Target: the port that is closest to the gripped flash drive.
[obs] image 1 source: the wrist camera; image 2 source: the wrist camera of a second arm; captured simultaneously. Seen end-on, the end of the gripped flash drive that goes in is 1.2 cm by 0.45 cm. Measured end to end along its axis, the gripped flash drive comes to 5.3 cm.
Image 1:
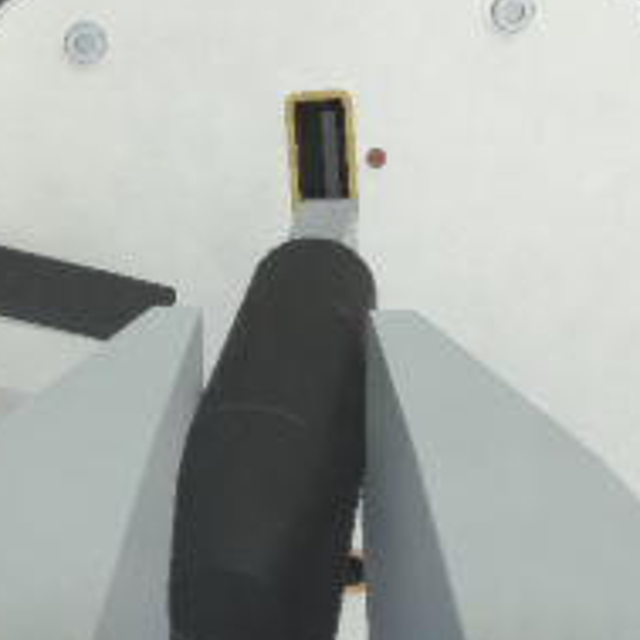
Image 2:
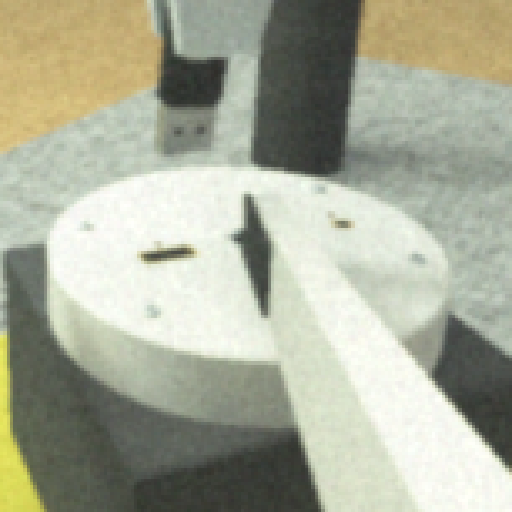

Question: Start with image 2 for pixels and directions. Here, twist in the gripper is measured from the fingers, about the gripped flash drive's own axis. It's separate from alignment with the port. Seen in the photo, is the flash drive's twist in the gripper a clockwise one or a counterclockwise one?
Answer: It's a counterclockwise twist.
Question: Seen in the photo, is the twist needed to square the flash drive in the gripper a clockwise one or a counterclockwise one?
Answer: It's a clockwise twist.
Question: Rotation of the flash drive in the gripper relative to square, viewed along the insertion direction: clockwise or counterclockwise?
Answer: Counterclockwise
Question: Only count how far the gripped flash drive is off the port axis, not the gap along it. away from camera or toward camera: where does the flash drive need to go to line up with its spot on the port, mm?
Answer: toward camera, 1 mm
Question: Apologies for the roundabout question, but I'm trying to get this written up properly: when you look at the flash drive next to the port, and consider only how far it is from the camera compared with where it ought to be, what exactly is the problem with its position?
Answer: It's too far from the camera
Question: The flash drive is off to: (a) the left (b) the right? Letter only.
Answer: b
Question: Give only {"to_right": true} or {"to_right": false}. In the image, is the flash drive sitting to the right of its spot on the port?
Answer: {"to_right": true}
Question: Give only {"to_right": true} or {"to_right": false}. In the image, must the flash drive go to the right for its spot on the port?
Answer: {"to_right": false}
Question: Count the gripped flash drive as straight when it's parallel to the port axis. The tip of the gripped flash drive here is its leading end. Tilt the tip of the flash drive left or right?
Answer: Right
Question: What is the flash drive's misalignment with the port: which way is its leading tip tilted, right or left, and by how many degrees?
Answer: Left, 4 degrees
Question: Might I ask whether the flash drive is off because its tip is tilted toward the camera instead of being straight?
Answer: No
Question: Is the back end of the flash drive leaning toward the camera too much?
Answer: Yes
